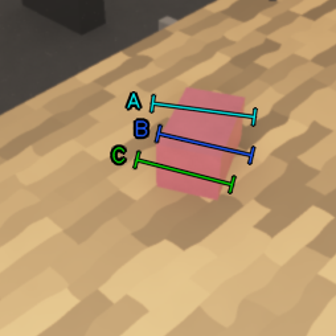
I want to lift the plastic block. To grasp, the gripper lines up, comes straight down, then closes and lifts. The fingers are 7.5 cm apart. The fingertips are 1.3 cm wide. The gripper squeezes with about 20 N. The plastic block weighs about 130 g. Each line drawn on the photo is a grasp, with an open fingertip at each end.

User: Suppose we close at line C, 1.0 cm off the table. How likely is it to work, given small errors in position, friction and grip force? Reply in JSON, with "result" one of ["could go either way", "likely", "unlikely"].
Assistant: {"result": "likely"}
